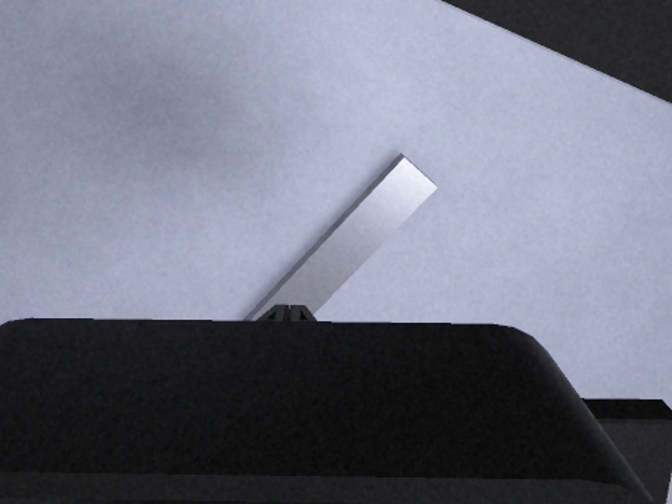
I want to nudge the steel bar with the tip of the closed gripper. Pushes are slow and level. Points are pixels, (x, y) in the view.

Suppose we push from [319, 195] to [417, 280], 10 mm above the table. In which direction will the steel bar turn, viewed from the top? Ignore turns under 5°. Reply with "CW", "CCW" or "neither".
CW
